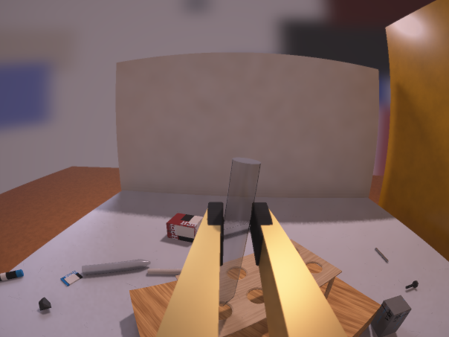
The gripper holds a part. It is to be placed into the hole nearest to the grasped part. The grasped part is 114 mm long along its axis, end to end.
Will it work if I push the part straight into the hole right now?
Not yet. Tilt the part's tail end 6° to the left, pivoting on its tip. Shift the part 0.7 mm to the left and 4.8 mm toward the viewer. Then push it straight in.
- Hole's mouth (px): [220, 310]
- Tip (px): [221, 304]
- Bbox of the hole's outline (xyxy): [208, 302, 232, 319]
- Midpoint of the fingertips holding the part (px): [237, 216]
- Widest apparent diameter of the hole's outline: 24 px
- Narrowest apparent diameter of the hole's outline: 17 px
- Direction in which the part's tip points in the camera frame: [-0.12, 0.96, 0.24]
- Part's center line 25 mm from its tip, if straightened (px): [222, 282]
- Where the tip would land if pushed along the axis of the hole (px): [221, 306]
